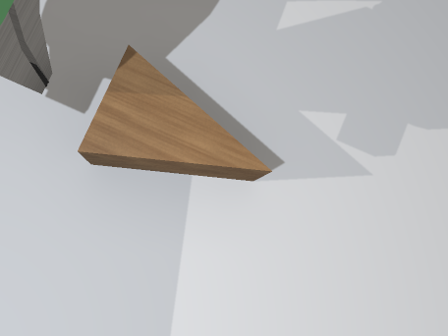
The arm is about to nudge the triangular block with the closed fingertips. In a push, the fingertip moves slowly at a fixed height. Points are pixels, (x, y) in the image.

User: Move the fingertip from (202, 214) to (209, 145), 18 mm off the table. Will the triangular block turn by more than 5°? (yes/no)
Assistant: yes
